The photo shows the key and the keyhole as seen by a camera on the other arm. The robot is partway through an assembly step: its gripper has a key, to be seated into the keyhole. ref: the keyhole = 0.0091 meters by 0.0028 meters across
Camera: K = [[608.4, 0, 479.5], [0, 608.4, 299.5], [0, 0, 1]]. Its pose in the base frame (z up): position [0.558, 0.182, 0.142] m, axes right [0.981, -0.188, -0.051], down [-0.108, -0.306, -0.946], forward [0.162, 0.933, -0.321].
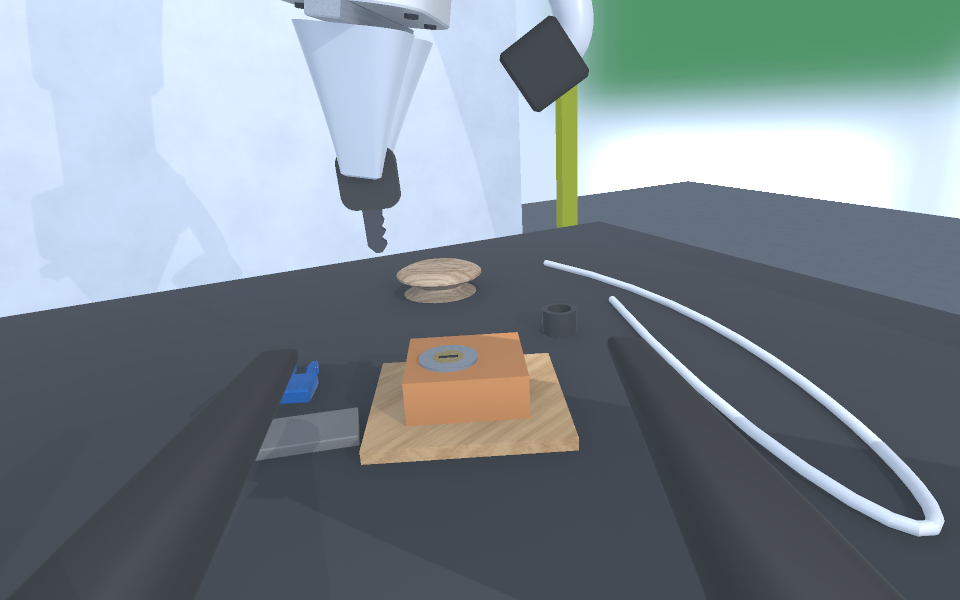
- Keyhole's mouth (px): [448, 356]
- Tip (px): [379, 252]
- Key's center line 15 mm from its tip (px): [374, 216]
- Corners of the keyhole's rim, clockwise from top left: [438, 355], [458, 354], [458, 357], [438, 358]
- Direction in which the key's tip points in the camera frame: [0.10, 0.94, 0.33]
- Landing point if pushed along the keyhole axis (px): [392, 371]
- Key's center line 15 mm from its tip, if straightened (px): [375, 216]

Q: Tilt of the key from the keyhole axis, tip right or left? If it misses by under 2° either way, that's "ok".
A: Right

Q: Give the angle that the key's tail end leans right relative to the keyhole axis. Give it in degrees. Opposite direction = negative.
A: -3

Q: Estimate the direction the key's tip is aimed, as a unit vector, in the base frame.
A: [0.05, 0.01, -1.00]

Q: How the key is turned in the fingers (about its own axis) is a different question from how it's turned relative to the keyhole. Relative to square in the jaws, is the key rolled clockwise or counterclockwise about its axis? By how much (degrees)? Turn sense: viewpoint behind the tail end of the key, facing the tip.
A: 0°

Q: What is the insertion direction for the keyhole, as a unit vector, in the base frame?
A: [0.00, 0.00, -1.00]

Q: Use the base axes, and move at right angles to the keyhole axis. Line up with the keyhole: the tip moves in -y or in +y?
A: +y

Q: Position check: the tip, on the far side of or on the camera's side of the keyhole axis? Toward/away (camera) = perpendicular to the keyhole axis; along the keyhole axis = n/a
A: Camera's side

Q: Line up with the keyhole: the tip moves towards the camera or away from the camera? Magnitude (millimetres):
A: 10.1 mm away
